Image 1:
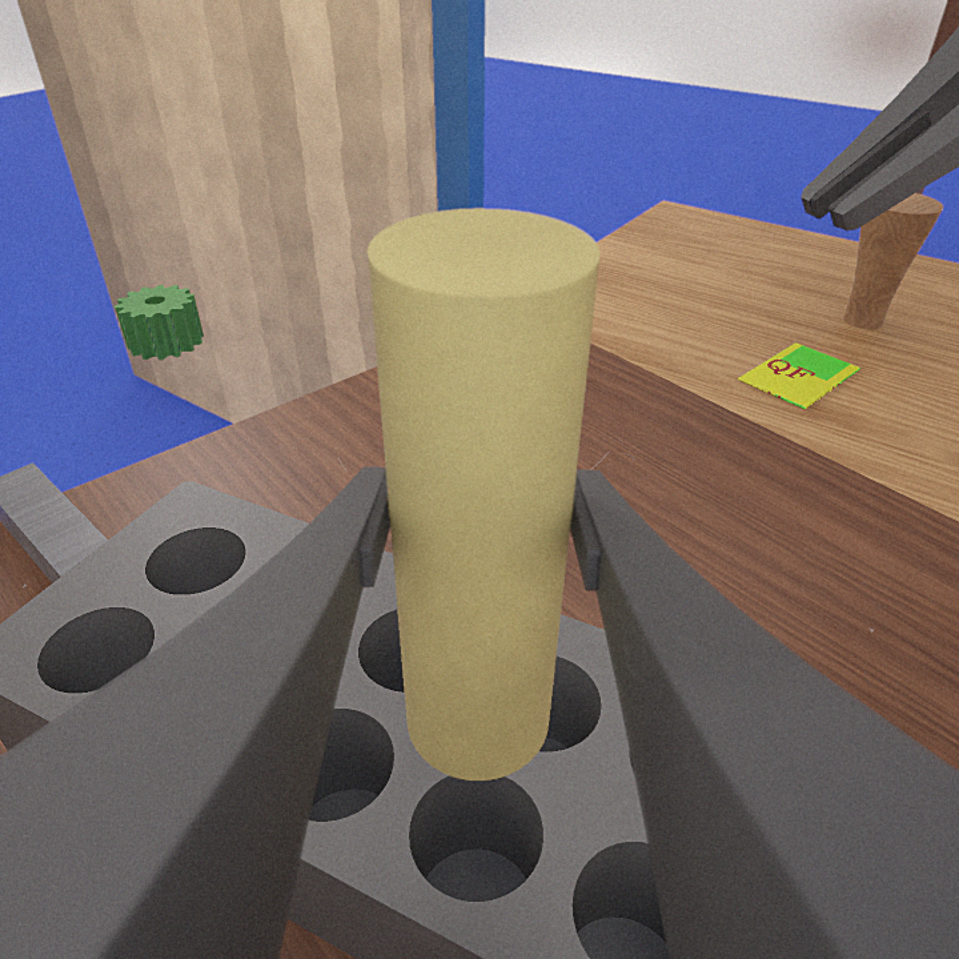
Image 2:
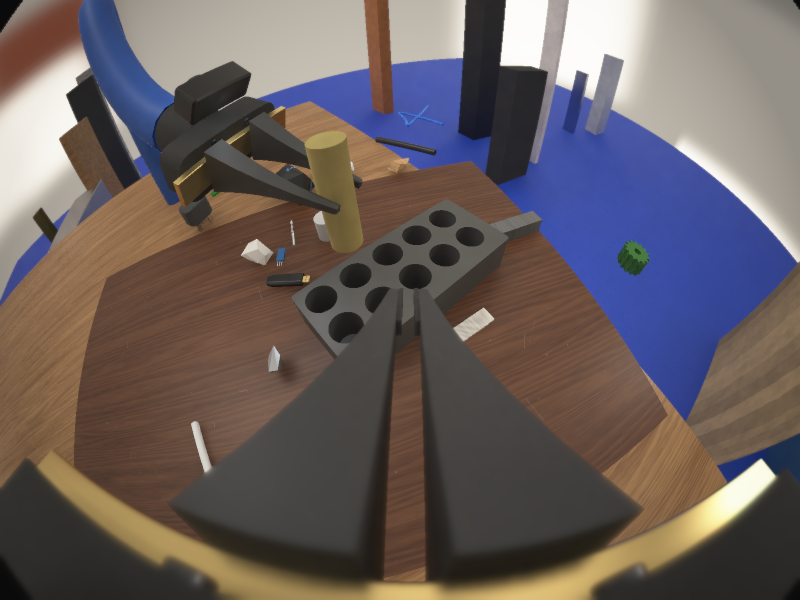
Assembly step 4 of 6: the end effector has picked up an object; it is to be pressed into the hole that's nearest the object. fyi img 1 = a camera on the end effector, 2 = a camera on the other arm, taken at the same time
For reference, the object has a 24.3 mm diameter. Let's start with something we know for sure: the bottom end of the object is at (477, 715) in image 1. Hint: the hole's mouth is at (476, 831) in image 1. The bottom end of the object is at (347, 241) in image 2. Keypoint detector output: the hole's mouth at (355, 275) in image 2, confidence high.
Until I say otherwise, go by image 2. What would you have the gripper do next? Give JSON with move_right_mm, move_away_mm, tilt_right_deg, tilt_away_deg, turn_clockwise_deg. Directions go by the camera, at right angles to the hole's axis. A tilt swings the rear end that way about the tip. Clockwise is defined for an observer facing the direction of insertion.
{"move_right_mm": 0.1, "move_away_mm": 0.1, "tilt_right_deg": 0, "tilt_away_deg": 0, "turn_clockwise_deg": 0}
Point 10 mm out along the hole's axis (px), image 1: (476, 805)
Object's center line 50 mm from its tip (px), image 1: (480, 486)
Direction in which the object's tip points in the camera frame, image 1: [-0.01, 0.79, 0.62]
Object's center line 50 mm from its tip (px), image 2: (334, 184)
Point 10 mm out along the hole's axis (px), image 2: (353, 267)
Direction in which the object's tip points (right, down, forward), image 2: [0.02, 0.59, 0.81]
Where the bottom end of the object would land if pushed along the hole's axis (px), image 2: (355, 275)
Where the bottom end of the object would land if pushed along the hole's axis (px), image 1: (477, 831)
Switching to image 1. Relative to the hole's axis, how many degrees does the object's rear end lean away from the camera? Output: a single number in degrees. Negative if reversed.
0.1
